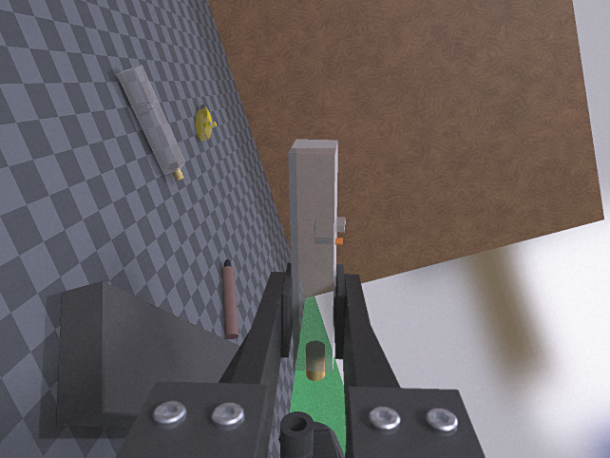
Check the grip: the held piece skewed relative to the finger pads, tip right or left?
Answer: right

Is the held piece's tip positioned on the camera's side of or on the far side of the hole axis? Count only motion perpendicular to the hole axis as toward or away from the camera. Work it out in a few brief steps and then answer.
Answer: Tip at (315, 375), hole at (297, 424)
Gap along the axis ≈ 19.9 mm
Pushed straight in, it lands at (313, 425)
Its miss has a component of 1.6 px towards the camera
Scale that way ≈ 2.47 px/mm
Offset = 1.6 / 2.47 = 0.6 mm
=> camera's side

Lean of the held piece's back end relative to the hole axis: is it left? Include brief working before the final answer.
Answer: Tip at (315, 375)
50 mm back along its center line: (314, 220)
If it were straight, that would be at (320, 221)
The difference has a component of 5.9 px left
At about 3.84 px/mm, that's 5.9 / 3.84 = 1.5 mm
Its back end leans asin(1.5 / 50) = 2° that way, so its tip points right
=> yes

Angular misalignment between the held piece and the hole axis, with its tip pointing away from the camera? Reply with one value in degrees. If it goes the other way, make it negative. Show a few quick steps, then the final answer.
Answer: If it were straight, the held piece would be seen about 50° from end-on
It's seen about 50° from end-on
Its back end leans 50 - 50 = 0°
=> 0

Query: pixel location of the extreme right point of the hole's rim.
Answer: (306, 424)

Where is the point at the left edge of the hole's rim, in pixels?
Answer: (287, 423)

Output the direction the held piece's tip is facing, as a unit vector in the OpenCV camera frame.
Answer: [-0.01, 0.93, 0.38]
